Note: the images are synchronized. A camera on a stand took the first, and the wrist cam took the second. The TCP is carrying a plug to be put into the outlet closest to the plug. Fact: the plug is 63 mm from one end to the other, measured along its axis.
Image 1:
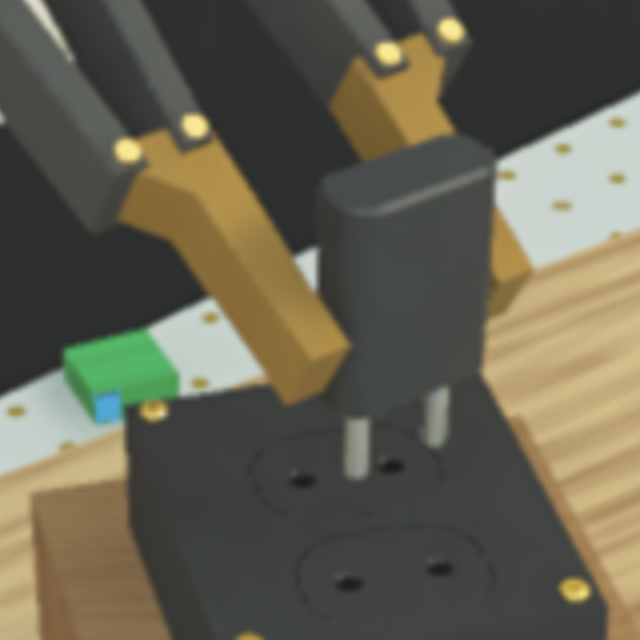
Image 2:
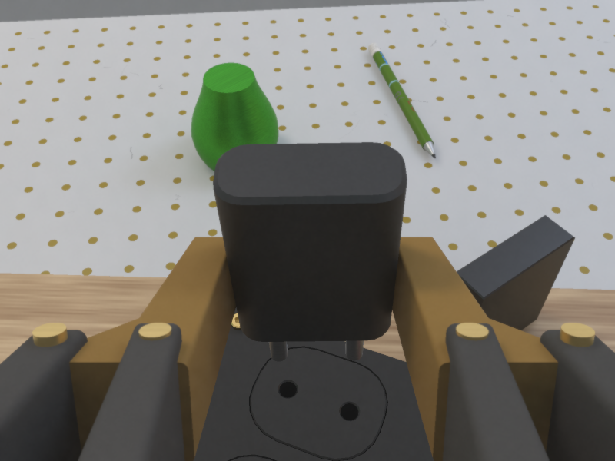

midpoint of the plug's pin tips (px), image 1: (394, 457)
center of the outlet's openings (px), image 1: (394, 575)
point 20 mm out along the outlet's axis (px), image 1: (395, 493)
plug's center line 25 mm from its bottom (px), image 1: (400, 349)
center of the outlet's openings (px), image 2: (318, 400)
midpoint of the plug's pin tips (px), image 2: (316, 354)
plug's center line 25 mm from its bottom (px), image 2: (314, 295)
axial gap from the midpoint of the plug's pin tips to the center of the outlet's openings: 28 mm
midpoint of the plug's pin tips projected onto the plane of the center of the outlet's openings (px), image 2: (316, 404)
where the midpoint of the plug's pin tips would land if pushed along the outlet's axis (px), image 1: (392, 570)

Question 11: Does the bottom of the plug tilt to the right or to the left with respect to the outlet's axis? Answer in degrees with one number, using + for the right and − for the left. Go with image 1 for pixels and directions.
-2

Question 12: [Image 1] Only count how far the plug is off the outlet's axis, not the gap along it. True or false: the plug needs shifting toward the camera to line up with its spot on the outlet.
True

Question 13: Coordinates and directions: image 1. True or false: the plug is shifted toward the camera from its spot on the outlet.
False

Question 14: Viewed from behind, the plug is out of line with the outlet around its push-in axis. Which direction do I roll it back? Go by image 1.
Clockwise

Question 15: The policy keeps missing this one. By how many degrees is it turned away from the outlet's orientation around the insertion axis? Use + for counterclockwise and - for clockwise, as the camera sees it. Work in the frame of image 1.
21°

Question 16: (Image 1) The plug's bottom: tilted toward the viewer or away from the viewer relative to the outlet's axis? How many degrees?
0°

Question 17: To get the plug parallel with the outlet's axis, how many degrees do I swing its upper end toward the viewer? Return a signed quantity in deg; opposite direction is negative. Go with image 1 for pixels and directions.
0
